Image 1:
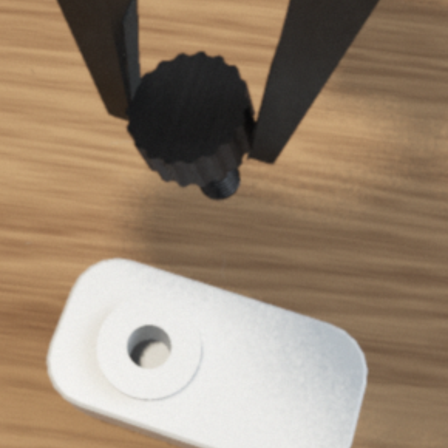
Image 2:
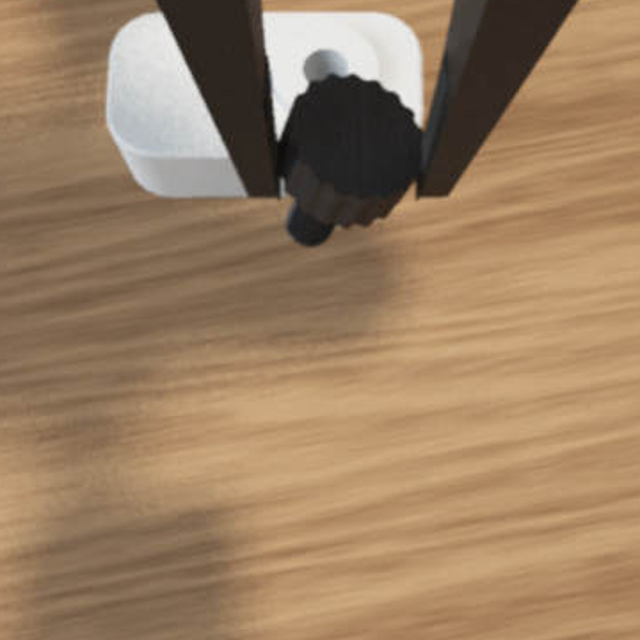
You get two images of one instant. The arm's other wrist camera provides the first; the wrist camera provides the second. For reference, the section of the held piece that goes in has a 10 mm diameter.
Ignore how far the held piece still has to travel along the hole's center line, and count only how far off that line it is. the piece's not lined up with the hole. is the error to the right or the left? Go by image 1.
to the right
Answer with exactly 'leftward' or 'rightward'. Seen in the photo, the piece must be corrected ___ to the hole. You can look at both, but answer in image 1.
leftward
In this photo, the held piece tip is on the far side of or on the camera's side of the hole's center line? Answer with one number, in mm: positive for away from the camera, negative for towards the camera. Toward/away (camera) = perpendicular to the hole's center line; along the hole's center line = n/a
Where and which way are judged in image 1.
39.2
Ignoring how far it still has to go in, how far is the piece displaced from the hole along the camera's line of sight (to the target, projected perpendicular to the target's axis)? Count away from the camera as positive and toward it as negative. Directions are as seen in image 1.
+39.2 mm
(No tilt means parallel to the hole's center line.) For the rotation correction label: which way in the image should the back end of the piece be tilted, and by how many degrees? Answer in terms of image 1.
Right, 17°
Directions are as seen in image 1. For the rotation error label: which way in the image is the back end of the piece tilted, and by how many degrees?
Left, 17°
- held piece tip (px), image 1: (220, 181)
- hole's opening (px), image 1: (149, 346)
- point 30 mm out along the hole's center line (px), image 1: (146, 312)
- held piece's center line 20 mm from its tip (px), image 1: (200, 139)
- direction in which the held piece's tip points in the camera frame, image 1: [0.27, 0.28, 0.92]
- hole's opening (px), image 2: (325, 69)
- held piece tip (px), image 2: (307, 226)
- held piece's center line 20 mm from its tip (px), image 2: (336, 174)
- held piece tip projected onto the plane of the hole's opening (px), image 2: (308, 240)
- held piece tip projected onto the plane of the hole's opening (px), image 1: (217, 195)
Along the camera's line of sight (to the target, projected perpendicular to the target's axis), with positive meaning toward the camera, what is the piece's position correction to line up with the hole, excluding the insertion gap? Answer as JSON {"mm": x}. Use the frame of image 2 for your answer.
{"mm": -40.8}
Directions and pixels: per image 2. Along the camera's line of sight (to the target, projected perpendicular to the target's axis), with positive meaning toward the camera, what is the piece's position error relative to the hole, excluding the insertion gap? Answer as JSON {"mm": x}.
{"mm": 40.8}
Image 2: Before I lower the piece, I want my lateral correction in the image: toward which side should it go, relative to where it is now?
The right.
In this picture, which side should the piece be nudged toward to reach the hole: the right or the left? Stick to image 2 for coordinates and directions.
It should be nudged toward the right.
